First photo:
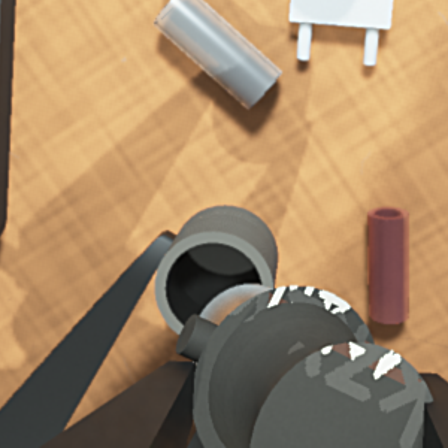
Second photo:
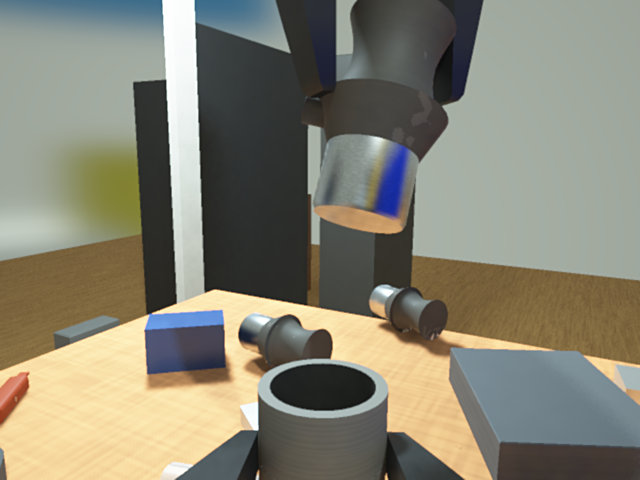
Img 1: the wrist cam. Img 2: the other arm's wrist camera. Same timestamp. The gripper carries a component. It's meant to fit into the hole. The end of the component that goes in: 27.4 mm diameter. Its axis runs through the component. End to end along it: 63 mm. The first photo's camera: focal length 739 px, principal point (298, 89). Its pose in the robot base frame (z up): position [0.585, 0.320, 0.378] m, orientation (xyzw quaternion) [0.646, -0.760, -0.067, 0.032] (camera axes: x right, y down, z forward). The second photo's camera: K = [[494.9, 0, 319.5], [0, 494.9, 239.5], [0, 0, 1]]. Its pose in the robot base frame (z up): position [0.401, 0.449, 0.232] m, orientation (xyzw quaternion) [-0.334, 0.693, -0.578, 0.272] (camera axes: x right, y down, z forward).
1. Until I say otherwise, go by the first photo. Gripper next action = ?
Tilt the component's tail end 16.9 degrees left and 15.3 degrees to the far side, pivoting on its leading end. Shift the component 0.012 m left and 0.009 m to the far side. Then slide it straight in.
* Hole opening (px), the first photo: (213, 289)
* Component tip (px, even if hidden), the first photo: (246, 340)
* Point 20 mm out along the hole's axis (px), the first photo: (203, 318)
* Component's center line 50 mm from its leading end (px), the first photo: (319, 417)
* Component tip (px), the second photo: (357, 220)
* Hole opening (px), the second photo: (322, 384)
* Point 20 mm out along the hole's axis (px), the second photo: (323, 315)
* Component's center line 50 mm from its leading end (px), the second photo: (393, 63)
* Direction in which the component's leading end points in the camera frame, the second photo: [-0.23, 0.96, -0.16]
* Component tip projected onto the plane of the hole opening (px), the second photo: (354, 367)
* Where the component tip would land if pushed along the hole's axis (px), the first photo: (260, 272)
